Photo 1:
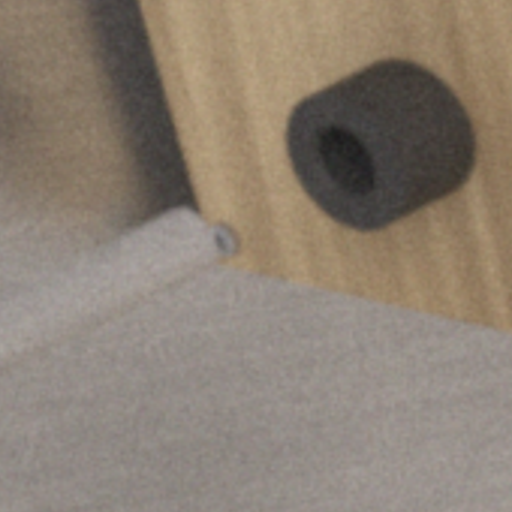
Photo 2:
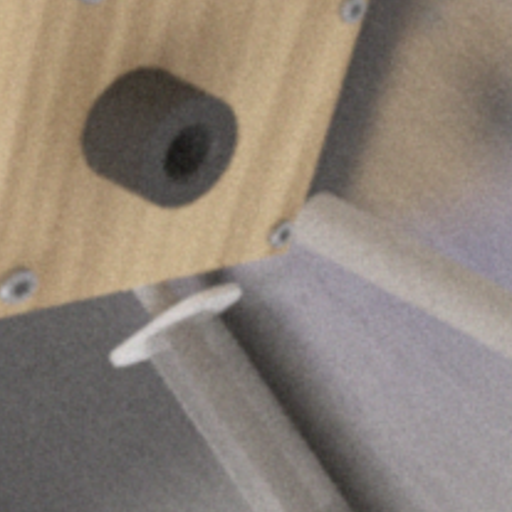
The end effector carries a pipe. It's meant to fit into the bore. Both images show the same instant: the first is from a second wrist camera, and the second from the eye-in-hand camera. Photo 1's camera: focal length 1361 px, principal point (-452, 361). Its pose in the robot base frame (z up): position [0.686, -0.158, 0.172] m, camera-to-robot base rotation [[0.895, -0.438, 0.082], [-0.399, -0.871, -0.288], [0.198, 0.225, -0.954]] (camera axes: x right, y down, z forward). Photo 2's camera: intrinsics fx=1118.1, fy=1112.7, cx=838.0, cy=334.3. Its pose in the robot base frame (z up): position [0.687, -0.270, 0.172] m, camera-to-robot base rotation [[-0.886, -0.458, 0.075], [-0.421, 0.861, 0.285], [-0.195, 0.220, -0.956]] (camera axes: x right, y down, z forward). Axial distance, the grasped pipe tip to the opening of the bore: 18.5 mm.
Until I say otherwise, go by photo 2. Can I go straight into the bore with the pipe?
Yes. It's lined up and straight, so guide it straight in.
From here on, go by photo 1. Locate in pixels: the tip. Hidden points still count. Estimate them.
(192, 239)
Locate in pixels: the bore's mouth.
(342, 163)
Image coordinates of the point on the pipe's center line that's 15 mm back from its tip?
(69, 301)
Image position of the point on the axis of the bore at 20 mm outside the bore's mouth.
(179, 245)
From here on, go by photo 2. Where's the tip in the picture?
(314, 218)
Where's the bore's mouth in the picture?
(191, 153)
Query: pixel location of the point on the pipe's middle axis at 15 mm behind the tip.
(415, 272)
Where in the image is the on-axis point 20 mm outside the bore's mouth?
(325, 223)
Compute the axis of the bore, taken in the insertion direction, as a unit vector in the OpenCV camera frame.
[-0.89, -0.46, 0.08]
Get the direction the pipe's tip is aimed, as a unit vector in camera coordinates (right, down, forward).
[-0.88, -0.46, 0.08]
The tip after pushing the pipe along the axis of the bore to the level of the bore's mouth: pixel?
(190, 153)
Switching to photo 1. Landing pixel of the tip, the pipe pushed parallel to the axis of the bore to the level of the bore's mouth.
(343, 163)
